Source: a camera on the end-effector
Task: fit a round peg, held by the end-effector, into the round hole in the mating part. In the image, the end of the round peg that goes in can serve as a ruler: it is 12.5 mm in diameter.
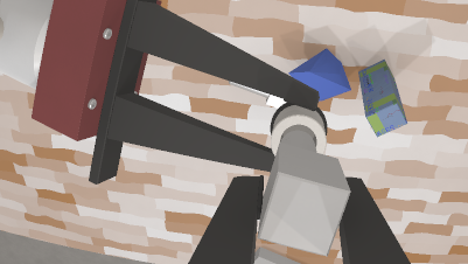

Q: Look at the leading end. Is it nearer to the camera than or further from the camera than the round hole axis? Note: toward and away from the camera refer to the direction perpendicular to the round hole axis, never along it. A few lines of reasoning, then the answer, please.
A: Leading end at [297, 146], round hole at [298, 142]
Gap along the axis ≈ 22.8 mm
Pushed straight in, it lands at [297, 130]
Its miss has a component of 11.7 px nearer to the camera
Scale that way ≈ 2.41 px/mm
Offset = 11.7 / 2.41 = 4.9 mm
Answer: Nearer
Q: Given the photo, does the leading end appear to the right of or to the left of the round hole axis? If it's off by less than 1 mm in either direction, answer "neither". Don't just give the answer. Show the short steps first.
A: Leading end at [297, 146], round hole at [298, 142]
Gap along the axis ≈ 22.8 mm
Pushed straight in, it lands at [297, 130]
Its miss has a component of 1.1 px to the left
Scale that way ≈ 2.5 px/mm
Offset = 1.1 / 2.5 = 0.4 mm
Answer: neither
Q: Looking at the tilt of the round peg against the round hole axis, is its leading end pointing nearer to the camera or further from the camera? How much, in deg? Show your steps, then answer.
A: Leading end at [297, 146]
50 mm back along its center line: [301, 194]
If it were straight, that would be at [295, 201]
The difference has a component of 7.3 px nearer to the camera
At about 3.62 px/mm, that's 7.3 / 3.62 = 2.0 mm
Its rear end leans asin(2.0 / 50) = 2° that way, so its leading end points further from the camera
Answer: Further, 2 degrees
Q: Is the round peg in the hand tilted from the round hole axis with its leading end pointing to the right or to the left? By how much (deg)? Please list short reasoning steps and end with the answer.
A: Leading end at [297, 146]
50 mm back along its center line: [301, 194]
If it were straight, that would be at [295, 201]
The difference has a component of 5.9 px to the right
At about 3.95 px/mm, that's 5.9 / 3.95 = 1.5 mm
Its rear end leans asin(1.5 / 50) = 2° that way, so its leading end points to the left
Answer: Left, 2 degrees
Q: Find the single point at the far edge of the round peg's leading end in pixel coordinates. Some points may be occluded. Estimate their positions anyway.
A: [296, 158]
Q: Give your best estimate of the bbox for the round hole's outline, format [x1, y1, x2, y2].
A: [280, 124, 316, 159]
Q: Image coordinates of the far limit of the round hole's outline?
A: [298, 159]
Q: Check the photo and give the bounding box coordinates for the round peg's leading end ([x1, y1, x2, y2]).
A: [284, 134, 309, 158]
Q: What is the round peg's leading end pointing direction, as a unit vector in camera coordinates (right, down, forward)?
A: [0.01, -0.10, 1.00]
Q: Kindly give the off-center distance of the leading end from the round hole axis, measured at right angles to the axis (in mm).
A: 4.9 mm
